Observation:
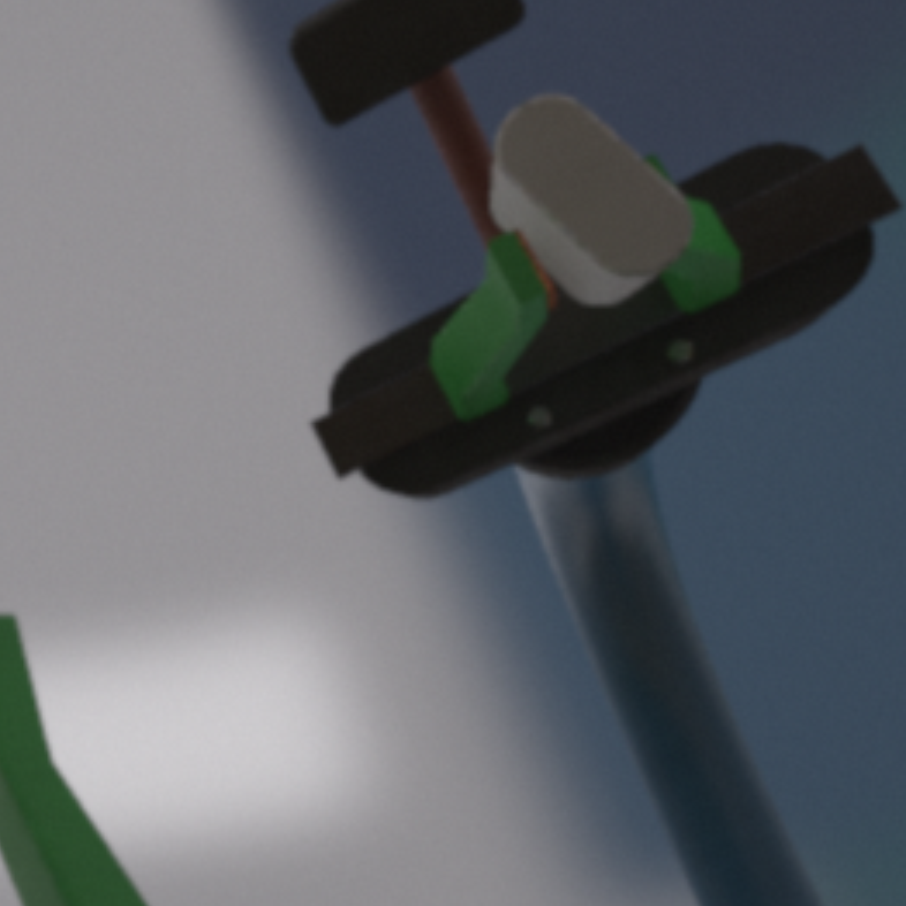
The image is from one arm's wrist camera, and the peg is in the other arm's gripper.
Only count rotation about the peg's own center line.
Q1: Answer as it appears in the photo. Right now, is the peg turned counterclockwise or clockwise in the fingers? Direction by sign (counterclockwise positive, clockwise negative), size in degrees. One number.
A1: 16

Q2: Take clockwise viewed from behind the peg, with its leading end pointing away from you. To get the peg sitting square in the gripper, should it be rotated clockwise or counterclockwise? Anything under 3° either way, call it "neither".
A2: Counterclockwise

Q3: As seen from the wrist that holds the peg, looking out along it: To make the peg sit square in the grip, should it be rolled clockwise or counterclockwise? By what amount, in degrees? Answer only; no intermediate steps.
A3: Counterclockwise, 16°
